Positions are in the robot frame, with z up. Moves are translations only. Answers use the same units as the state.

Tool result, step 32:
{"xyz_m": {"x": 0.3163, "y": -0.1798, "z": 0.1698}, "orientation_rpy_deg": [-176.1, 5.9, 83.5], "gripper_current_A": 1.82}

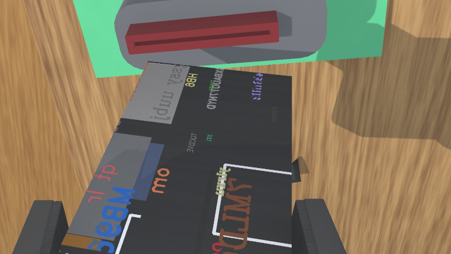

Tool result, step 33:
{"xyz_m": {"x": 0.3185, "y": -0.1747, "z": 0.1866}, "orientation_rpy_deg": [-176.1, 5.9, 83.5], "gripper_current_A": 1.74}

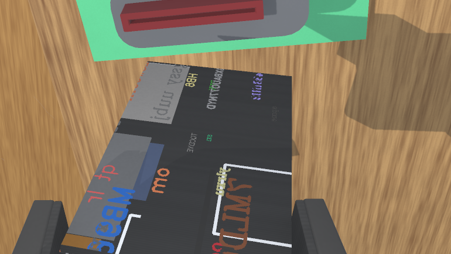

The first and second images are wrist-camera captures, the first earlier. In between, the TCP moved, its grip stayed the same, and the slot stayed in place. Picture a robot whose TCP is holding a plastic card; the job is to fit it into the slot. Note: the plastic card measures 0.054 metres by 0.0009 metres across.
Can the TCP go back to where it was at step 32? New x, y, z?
{"x": 0.3163, "y": -0.1798, "z": 0.1698}
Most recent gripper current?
1.74 A
